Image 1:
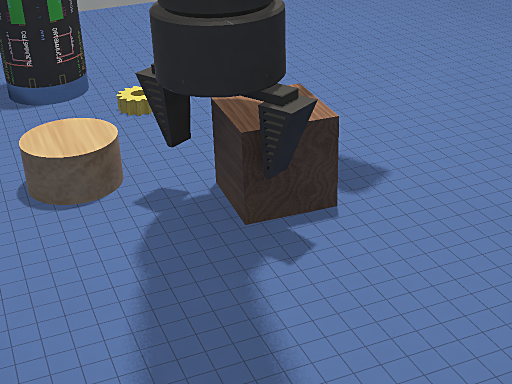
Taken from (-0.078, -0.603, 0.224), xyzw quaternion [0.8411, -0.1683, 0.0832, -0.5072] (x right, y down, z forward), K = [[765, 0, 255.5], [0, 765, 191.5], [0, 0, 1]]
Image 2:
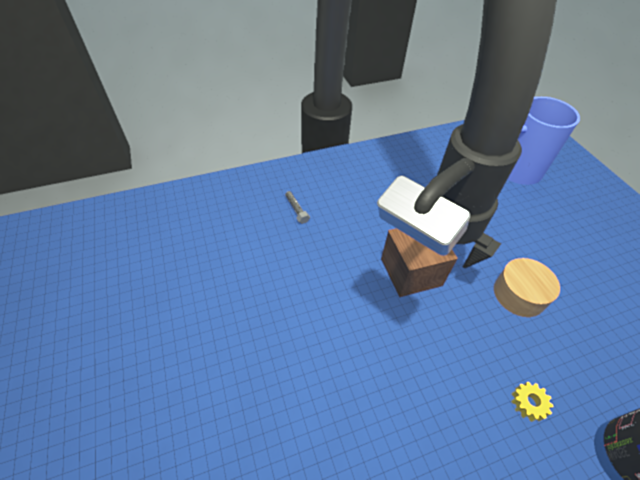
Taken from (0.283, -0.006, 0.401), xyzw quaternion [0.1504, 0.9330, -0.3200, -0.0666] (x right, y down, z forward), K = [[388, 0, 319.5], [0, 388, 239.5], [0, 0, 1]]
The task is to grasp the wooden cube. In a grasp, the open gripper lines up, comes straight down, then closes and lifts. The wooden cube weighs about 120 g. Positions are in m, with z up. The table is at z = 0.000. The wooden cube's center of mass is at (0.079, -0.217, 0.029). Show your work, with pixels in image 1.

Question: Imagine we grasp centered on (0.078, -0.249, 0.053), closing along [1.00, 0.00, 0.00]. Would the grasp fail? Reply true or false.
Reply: Open fingertips: (234, 144) and (349, 122)
Their height above the table: 0.053 m
Way in: clear.
The fingers overlap it by 0.005 m from their tips.
Width at the pads: 0.057 m
Once gripped, the pads press on it head-on.
Weight: about 120 g
Center of mass: (273, 151), 0.027 m horizontally from the middle of where it's gripped
The pads can hold that.
Answer: false
